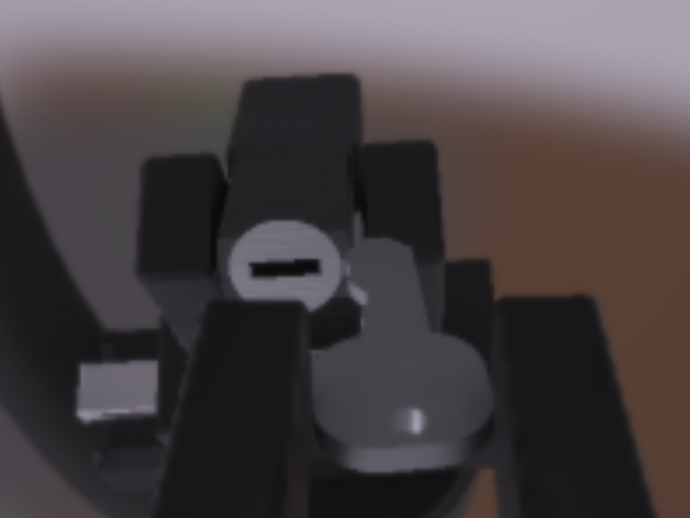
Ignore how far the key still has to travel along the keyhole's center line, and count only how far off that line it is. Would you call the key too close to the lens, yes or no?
Yes
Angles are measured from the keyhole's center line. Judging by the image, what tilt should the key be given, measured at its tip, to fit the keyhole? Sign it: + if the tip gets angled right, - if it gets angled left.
5°
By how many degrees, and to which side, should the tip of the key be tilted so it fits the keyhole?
5° to the right
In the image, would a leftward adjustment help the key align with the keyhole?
Yes
